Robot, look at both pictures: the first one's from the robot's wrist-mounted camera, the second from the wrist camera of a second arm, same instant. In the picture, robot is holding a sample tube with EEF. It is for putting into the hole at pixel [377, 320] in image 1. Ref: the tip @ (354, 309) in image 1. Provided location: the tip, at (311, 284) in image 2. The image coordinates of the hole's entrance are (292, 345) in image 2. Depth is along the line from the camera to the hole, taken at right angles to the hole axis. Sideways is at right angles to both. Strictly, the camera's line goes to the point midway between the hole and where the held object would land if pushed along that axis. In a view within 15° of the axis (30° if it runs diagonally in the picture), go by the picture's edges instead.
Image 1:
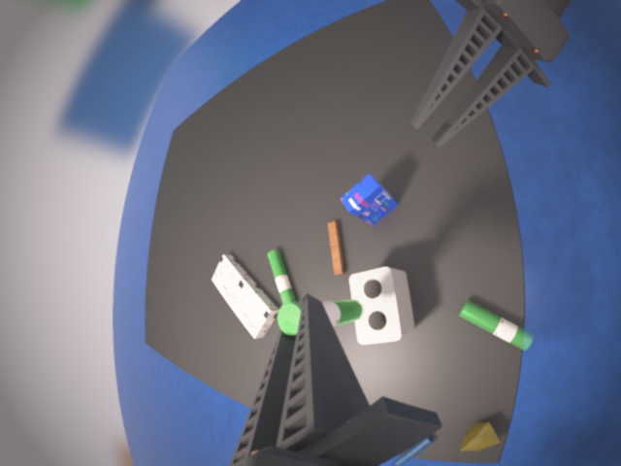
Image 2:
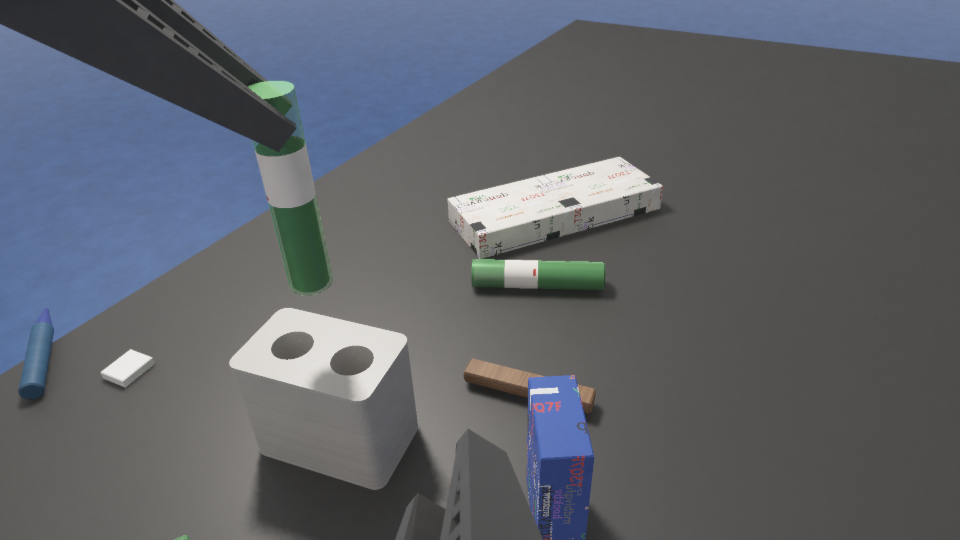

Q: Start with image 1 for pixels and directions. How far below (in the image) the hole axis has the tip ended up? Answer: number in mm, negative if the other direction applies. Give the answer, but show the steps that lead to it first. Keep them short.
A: Tip at (354, 309), hole at (377, 320)
Gap along the axis ≈ 37.4 mm
Pushed straight in, it lands at (369, 307)
Its miss has a component of 14.9 px up in the image
Scale that way ≈ 0.95 px/mm
Offset = 14.9 / 0.95 = 15.7 mm
=> -15.7
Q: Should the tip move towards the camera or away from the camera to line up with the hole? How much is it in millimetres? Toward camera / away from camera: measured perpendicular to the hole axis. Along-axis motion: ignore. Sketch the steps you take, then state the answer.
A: Image 1: tip at (354, 309), hole at (377, 320)
Image 2: tip at (311, 284), hole at (292, 345)
Let g be the gap along the axis, d the offset away from image 1's camera, and s the offset downward in image 1
s ≈ -15.8 mm
In image 1 it looks 16.5 mm out along the axis: 0.36 g + 0.93 d + 0.08 s = 16.5
In image 2 it looks 25.1 mm out along the axis: 0.77 g + 0.5 d + 0.39 s = 25.1
Solving: g = 37.7 mm, d = 4.5 mm
=> 4.5 mm towards
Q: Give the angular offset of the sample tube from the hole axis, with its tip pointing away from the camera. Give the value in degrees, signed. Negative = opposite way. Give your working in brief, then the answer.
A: If it were straight, the sample tube would be seen about 25° from end-on
It's seen about 25° from end-on
Its back end leans 25 - 25 = 0°
=> 0
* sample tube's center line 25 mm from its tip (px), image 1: (342, 312)
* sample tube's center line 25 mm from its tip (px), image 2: (301, 238)
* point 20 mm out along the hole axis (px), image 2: (284, 314)
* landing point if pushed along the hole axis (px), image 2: (325, 343)
